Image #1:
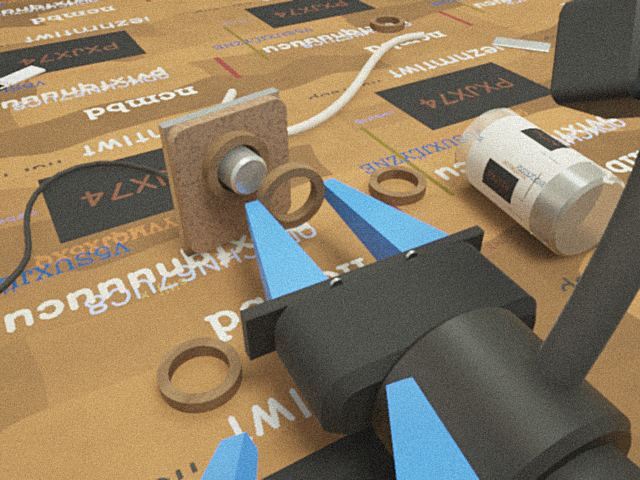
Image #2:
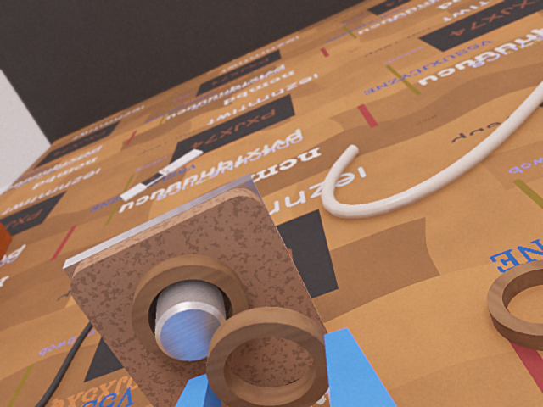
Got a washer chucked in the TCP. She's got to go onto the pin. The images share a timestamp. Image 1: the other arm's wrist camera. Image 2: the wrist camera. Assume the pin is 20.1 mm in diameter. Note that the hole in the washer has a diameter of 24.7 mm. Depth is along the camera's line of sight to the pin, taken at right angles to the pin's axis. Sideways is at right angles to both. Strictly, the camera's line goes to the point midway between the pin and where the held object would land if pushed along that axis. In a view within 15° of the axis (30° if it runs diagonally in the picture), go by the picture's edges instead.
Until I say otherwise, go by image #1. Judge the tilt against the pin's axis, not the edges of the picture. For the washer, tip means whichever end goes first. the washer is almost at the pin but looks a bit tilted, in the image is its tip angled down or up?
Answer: its tip is angled up.

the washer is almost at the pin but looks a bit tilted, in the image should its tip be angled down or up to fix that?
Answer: its tip should be angled down.

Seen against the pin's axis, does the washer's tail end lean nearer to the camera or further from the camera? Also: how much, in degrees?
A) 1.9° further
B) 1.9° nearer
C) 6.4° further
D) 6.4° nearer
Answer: D

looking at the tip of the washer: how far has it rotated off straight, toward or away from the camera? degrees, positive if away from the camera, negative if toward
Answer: +6.4°

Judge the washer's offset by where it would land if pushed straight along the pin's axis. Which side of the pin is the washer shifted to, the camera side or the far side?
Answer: The far side, 21.2 mm.

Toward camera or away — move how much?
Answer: 21.2 mm toward the camera.
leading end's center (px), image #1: (288, 192)
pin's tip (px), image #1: (250, 176)
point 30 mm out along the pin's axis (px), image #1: (288, 205)
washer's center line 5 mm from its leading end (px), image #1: (292, 197)
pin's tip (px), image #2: (191, 335)
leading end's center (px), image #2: (269, 355)
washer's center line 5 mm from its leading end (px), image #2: (269, 368)
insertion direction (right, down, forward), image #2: [-0.16, -0.38, 0.91]
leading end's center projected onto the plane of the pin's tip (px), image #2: (266, 343)
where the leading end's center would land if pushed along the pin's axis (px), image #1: (282, 188)
